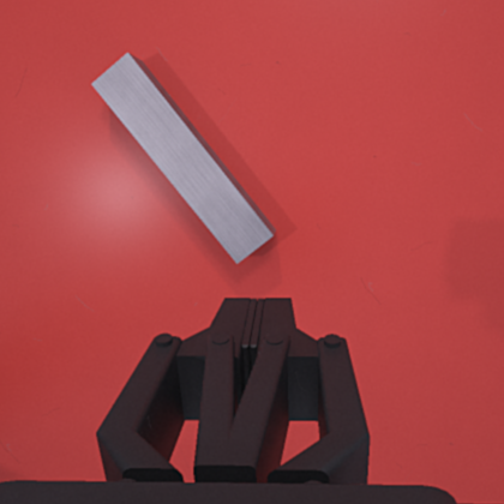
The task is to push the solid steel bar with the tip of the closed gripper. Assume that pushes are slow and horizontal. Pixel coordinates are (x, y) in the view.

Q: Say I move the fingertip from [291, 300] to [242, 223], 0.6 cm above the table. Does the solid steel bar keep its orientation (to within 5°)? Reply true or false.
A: true
